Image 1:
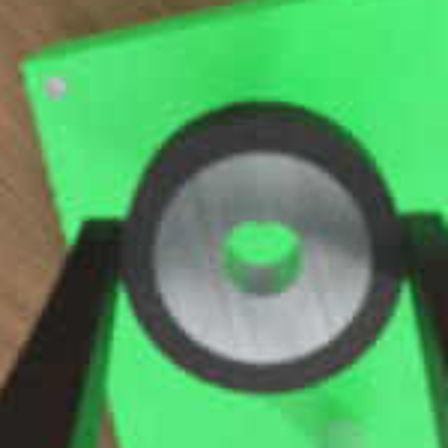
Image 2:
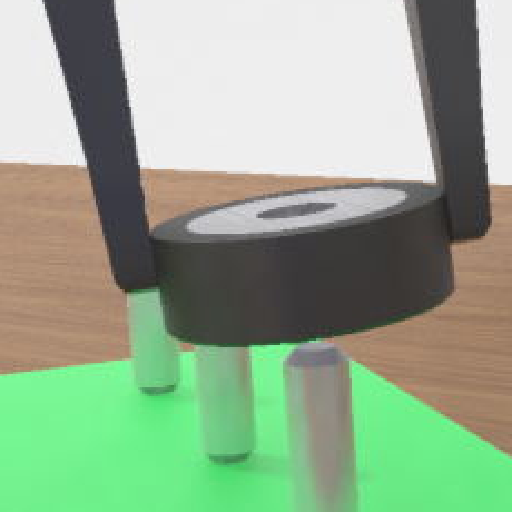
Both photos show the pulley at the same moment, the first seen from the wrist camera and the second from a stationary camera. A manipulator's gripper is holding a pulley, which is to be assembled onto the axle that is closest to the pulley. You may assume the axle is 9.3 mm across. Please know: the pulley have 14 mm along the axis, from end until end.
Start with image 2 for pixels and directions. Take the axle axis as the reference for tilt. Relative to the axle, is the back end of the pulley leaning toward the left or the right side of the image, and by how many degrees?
Toward the left side, 5 degrees
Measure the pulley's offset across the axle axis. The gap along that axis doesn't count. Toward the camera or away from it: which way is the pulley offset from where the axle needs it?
Away
